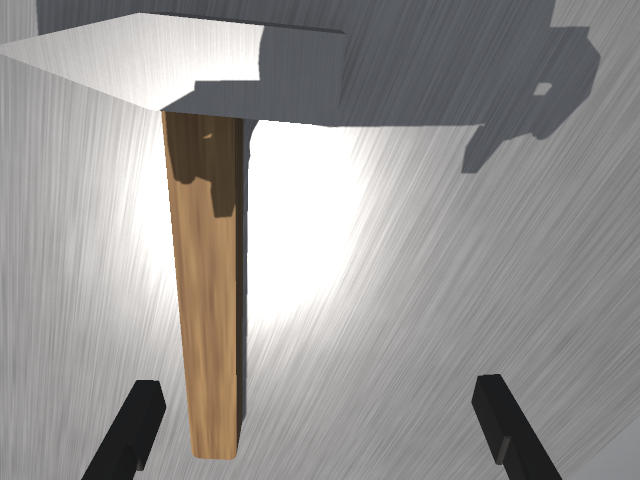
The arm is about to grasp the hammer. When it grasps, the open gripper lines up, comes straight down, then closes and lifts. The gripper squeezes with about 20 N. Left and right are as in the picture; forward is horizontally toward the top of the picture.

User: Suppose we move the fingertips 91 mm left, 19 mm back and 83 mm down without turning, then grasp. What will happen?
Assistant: A finger hits the hammer on the way in.
